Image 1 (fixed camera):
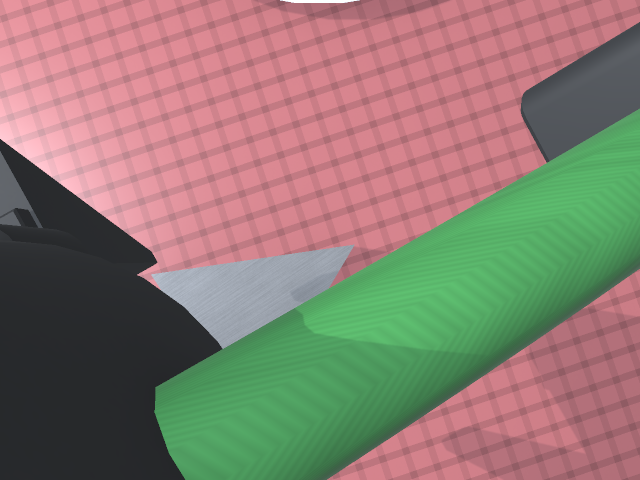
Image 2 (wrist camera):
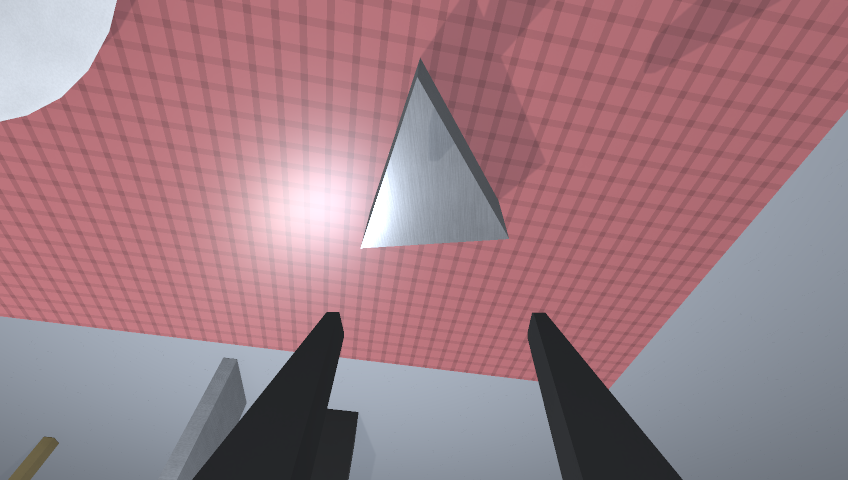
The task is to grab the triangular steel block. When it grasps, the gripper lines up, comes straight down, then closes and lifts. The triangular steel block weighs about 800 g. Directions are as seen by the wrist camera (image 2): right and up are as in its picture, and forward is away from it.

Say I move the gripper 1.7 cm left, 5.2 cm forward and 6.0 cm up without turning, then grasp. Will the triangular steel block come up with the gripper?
No

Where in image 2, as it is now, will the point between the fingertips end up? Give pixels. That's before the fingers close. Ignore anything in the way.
(397, 175)

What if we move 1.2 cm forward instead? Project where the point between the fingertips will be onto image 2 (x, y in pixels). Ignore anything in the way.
(434, 315)

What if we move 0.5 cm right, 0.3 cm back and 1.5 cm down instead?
(449, 368)

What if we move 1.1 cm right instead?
(465, 321)

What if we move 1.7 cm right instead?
(484, 322)

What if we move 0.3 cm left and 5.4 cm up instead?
(427, 166)

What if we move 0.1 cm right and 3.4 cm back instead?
(443, 352)

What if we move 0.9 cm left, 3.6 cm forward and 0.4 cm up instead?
(413, 296)

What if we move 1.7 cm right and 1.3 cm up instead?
(483, 285)
